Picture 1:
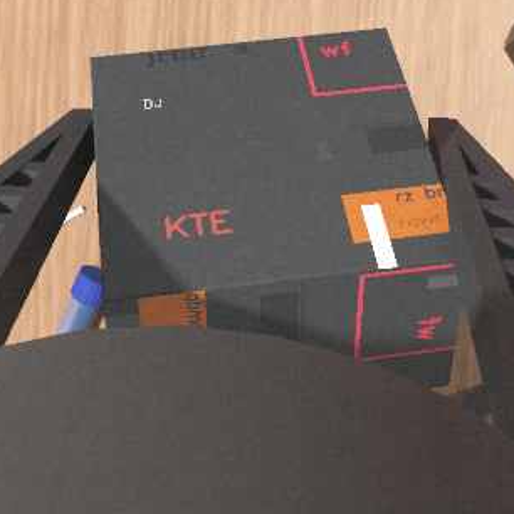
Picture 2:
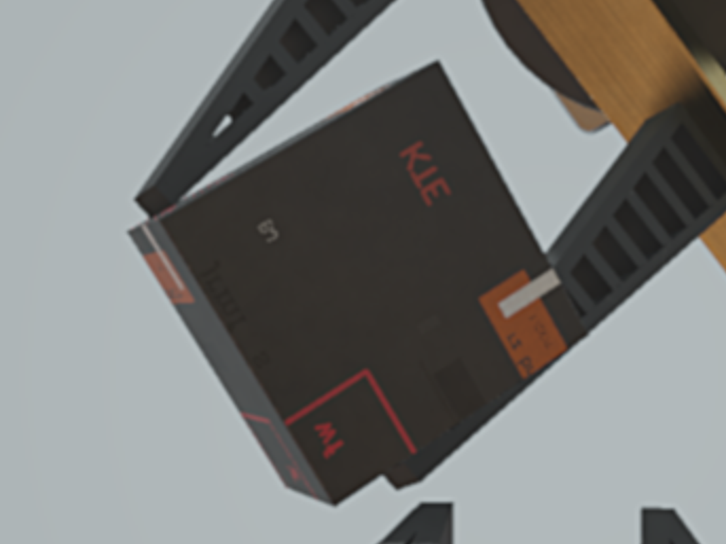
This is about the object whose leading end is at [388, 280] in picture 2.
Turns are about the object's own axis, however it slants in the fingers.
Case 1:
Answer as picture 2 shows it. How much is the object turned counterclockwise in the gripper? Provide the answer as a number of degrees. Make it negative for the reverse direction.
-10.9
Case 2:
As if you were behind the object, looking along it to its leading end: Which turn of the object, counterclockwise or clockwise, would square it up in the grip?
Clockwise
